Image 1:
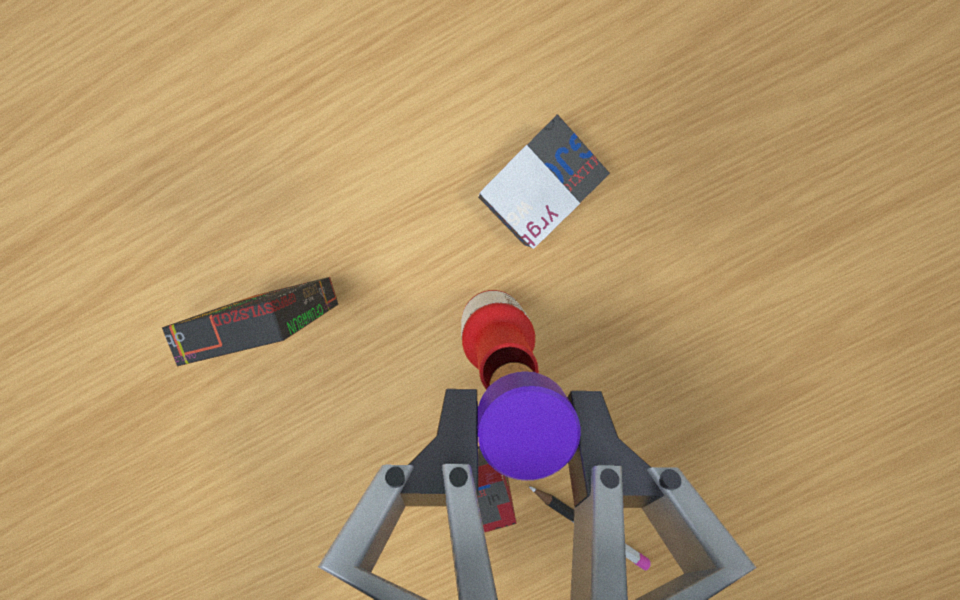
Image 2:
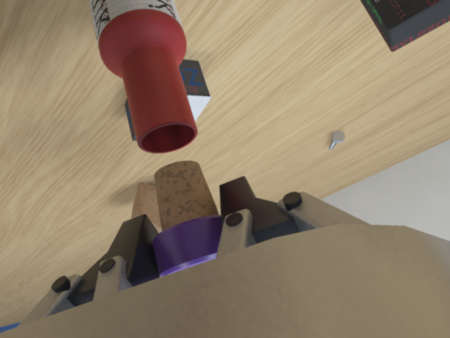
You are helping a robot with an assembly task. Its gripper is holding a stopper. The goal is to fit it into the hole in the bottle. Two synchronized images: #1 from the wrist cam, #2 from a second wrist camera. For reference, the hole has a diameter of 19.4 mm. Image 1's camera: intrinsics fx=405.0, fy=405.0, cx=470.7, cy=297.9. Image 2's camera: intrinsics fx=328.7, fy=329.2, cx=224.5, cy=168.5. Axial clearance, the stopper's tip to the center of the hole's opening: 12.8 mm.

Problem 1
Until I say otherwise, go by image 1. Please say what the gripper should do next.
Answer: It's lined up and straight, so push it straight in.
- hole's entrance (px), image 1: (509, 372)
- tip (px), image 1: (513, 385)
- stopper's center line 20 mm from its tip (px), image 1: (522, 413)
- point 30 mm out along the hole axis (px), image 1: (521, 408)
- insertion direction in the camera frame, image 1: [-0.02, -0.18, 0.98]
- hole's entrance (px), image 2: (168, 139)
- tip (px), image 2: (177, 171)
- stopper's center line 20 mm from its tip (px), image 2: (191, 226)
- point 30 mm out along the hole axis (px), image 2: (189, 218)
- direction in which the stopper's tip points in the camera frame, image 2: [-0.29, -0.89, 0.35]
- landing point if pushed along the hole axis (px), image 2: (168, 139)
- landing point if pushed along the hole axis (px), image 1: (509, 371)
